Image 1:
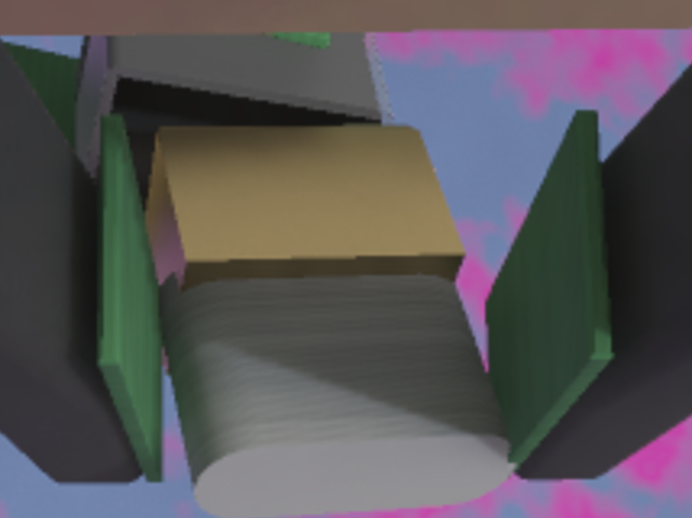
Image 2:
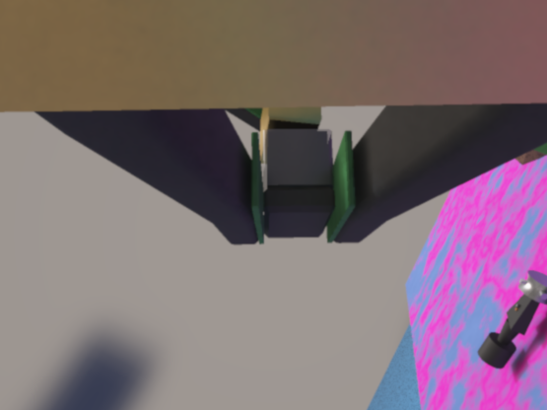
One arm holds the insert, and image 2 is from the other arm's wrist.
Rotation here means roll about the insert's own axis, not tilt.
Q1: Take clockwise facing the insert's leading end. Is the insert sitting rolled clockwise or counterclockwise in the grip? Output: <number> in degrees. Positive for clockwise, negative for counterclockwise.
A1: -10
